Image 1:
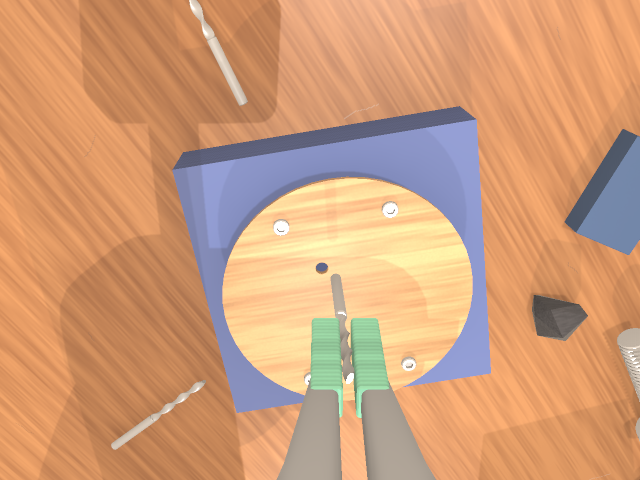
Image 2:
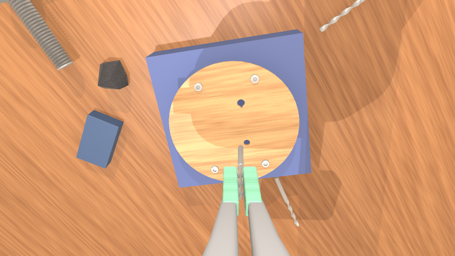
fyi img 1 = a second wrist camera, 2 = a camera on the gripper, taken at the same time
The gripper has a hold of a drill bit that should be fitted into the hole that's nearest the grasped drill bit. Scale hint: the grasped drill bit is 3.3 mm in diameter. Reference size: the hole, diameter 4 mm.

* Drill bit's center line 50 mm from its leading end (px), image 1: x=349, y=374
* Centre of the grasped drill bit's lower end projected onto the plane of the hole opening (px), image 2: x=240, y=142
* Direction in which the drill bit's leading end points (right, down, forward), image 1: [-0.04, -0.40, 0.92]

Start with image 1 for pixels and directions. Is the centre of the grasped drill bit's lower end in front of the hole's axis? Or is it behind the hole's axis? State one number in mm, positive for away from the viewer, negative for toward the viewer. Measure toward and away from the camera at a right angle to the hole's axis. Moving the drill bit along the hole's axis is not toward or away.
0.6

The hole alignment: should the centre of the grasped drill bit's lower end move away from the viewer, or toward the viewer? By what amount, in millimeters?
Toward, 0.6 mm
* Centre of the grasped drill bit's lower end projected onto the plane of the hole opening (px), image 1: x=334, y=268
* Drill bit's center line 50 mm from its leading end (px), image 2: x=240, y=195
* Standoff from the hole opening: 6.6 mm
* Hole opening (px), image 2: x=246, y=142
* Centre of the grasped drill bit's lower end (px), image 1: x=335, y=277

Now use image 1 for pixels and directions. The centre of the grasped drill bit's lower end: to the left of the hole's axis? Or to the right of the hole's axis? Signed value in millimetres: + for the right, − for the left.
3.9

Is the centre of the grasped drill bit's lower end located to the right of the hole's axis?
Yes
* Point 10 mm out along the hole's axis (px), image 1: x=323, y=282
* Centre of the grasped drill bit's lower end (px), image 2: x=240, y=147
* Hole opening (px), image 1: x=321, y=268
